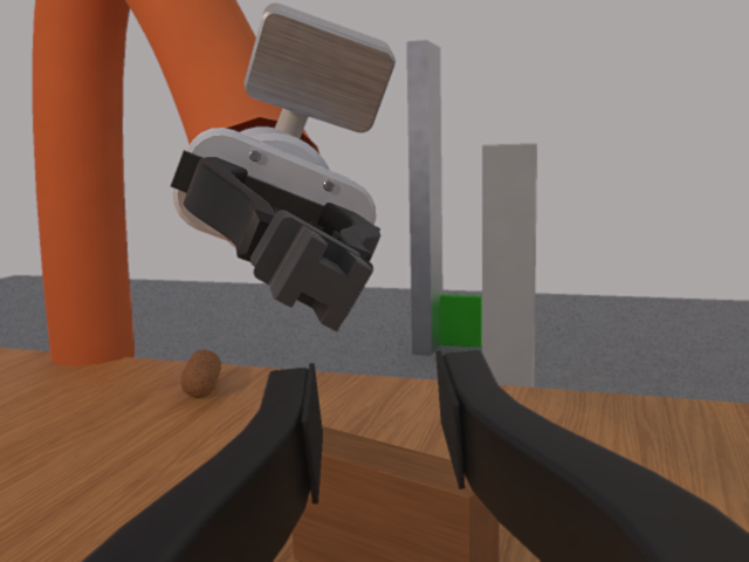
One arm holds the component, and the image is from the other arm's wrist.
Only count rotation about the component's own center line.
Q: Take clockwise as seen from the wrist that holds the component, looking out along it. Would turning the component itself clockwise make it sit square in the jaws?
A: yes
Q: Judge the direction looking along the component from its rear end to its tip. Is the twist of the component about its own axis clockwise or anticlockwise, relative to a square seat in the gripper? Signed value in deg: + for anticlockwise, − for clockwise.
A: +8
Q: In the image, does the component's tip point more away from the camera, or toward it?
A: toward
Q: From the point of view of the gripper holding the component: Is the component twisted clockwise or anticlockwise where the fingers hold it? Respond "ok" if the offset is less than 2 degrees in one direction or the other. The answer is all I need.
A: anticlockwise
